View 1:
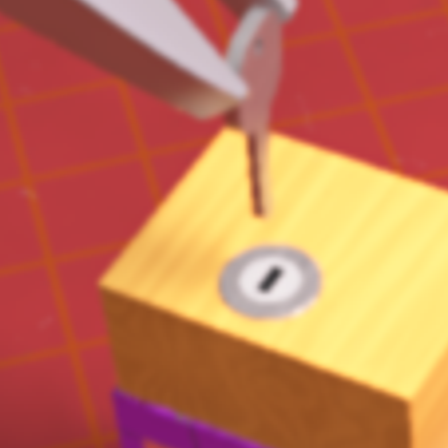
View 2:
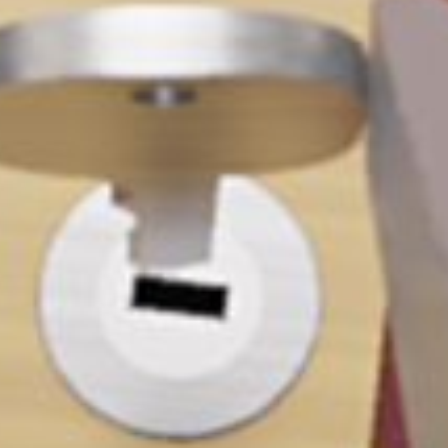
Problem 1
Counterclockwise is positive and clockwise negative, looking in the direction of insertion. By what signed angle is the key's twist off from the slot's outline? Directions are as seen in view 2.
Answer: +8°

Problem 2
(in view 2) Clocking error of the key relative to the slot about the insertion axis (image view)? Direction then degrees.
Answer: CCW 8 deg

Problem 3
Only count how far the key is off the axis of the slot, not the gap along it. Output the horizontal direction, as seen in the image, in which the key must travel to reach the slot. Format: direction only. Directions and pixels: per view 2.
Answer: right

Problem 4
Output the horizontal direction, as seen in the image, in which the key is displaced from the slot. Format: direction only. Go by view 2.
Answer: left

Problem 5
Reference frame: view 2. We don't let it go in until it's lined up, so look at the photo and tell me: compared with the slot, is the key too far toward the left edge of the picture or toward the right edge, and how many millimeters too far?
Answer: Toward the left edge, 1.5 mm
